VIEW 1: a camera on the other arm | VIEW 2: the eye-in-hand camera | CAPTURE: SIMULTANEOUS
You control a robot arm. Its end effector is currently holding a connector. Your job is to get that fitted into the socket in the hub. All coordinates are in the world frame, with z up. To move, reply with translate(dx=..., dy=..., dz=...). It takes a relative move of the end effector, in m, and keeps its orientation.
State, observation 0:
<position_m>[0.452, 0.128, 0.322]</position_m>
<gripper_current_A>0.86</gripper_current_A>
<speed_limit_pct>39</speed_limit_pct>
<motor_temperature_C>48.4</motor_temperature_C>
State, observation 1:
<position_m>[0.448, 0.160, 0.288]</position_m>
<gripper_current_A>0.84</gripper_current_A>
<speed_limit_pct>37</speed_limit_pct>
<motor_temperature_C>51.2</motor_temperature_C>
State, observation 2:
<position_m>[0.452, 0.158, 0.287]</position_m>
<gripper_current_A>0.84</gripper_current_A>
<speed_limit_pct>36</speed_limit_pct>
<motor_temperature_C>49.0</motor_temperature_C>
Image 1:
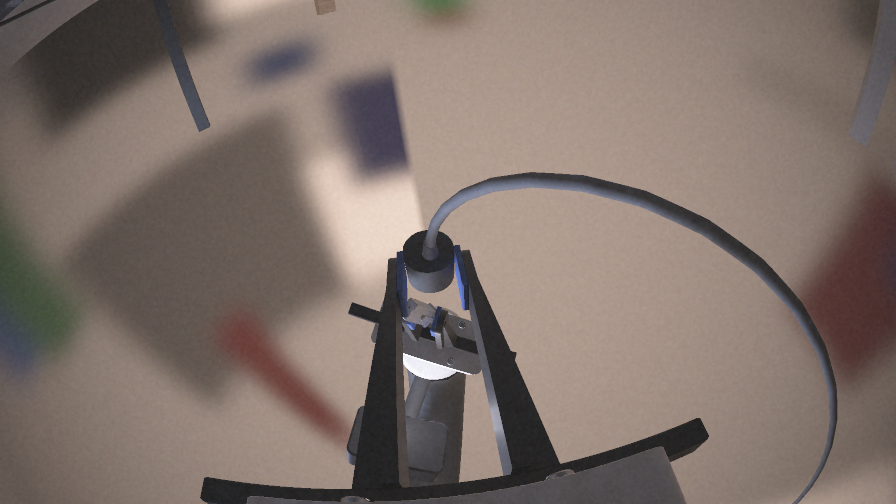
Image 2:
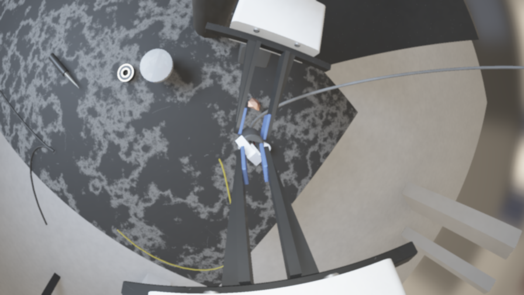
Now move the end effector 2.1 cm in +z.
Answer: translate(dx=0.000, dy=0.000, dz=0.021)
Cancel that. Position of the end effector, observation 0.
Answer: [0.452, 0.128, 0.322]
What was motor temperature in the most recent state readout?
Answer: 49.0 C
